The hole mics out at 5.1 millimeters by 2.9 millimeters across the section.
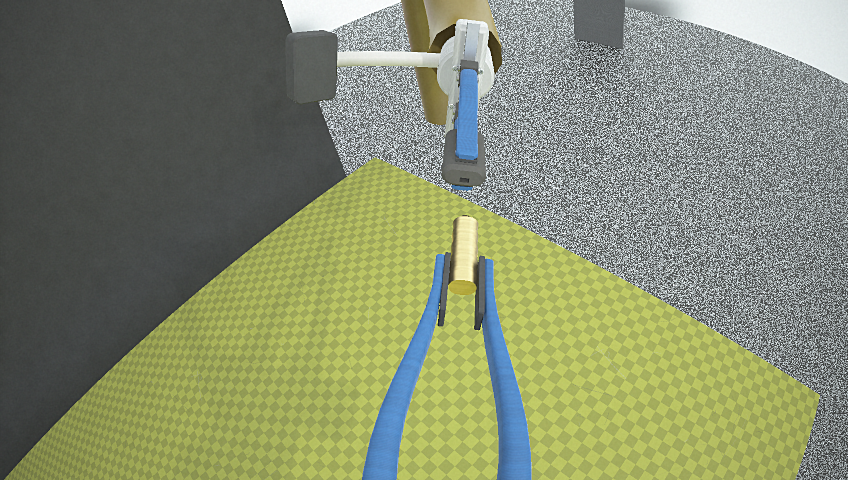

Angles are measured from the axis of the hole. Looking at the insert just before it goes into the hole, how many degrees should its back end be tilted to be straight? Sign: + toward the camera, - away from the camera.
-2°
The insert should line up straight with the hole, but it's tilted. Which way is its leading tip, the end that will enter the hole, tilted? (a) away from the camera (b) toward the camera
a
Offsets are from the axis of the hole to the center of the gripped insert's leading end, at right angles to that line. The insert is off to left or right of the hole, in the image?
Right
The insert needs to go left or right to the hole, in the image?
Left
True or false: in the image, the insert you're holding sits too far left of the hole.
False
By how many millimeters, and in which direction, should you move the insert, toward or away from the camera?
2.9 mm toward the camera
